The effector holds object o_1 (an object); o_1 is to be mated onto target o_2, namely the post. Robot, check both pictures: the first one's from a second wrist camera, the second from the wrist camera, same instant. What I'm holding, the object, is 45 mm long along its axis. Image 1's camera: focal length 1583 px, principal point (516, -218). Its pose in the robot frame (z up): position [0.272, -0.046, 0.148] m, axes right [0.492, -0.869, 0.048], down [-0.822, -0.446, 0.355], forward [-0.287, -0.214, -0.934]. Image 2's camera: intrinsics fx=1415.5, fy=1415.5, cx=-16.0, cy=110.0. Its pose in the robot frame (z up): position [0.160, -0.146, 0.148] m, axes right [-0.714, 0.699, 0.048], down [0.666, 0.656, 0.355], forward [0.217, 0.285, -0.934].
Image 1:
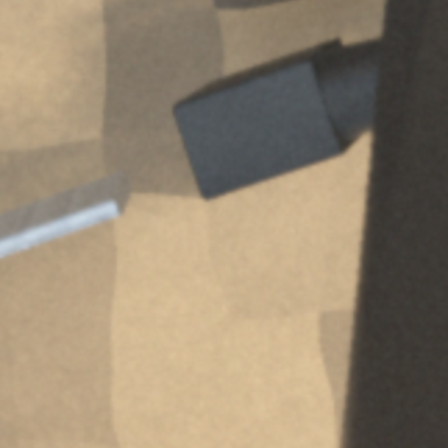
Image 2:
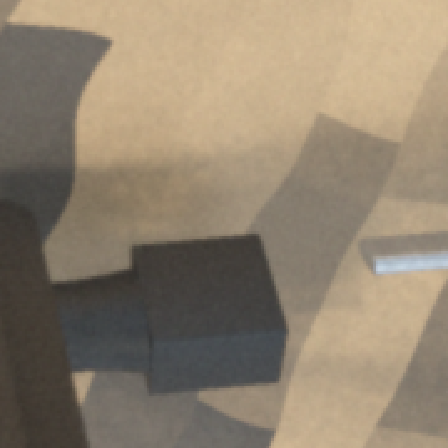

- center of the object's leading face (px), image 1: (207, 139)
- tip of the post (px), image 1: (123, 192)
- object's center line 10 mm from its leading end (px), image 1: (302, 106)
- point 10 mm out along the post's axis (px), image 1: (215, 159)
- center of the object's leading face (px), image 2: (269, 307)
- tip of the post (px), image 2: (367, 256)
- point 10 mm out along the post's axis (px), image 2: (275, 264)
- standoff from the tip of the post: 11.2 mm
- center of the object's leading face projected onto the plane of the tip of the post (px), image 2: (373, 297)
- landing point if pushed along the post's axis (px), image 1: (102, 176)

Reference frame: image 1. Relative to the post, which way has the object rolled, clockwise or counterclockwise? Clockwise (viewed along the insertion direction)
clockwise

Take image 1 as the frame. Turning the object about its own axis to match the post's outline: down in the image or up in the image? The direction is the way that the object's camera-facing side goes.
down

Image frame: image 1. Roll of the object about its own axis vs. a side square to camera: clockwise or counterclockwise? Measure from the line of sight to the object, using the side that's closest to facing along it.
counterclockwise

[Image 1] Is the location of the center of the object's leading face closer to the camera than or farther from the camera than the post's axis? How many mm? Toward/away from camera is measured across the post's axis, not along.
3.9 mm closer

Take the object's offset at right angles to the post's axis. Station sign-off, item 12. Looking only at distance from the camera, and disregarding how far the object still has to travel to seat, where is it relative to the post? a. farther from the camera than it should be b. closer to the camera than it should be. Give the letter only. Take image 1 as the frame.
b

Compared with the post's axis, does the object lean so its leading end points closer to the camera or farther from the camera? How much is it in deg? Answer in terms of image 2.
1° farther
